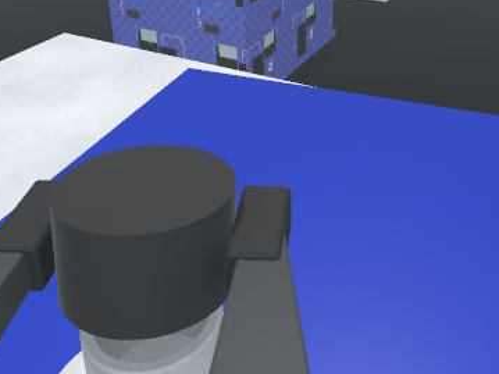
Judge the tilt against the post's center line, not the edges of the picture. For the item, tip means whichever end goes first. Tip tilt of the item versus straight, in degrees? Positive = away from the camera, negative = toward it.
-5.6°

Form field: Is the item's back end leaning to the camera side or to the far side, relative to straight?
The back end leans 5.6° to the far side.

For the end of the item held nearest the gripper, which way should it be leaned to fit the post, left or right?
left
